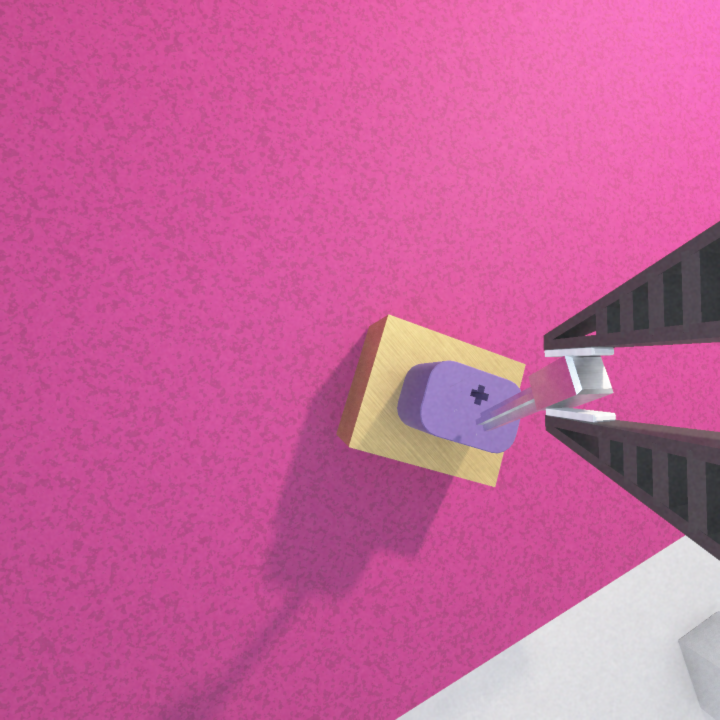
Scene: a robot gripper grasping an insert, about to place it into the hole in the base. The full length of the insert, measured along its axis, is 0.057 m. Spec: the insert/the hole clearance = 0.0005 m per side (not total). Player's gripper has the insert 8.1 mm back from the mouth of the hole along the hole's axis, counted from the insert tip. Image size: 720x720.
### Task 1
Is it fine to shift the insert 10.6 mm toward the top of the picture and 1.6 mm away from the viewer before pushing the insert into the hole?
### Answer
No. Swing the insert's tail end 18° toward the bottom of the picture and 7° away from the viewer, pivoting on its leading end. Twist it 18° clockwise, as seen from its tail end. Then make that move, and guide it straight in.
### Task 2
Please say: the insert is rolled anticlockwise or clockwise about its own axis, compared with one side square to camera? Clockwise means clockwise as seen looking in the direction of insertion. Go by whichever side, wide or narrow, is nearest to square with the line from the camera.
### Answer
clockwise
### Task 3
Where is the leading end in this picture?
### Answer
(484, 422)
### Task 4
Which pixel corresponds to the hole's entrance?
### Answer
(479, 395)
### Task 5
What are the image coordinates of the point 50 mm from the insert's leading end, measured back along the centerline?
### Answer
(572, 381)
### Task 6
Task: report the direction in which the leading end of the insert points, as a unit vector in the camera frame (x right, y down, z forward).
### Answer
[-0.15, 0.37, 0.92]
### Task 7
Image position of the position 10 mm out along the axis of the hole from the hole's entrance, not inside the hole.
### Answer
(493, 396)
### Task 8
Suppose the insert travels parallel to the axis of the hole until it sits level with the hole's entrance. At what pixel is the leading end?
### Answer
(473, 419)
